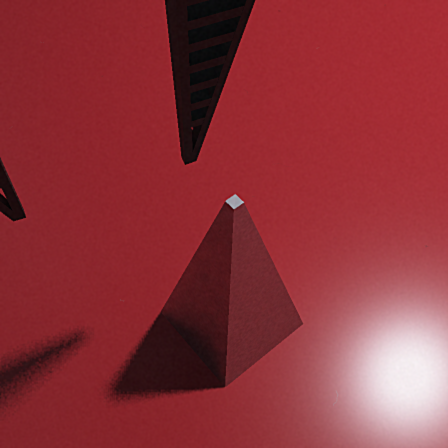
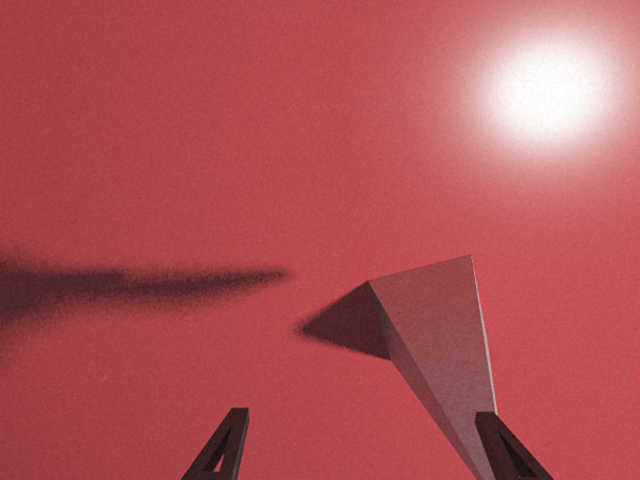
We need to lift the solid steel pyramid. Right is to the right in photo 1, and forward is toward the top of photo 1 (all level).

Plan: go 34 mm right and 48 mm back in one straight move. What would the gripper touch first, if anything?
The solid steel pyramid
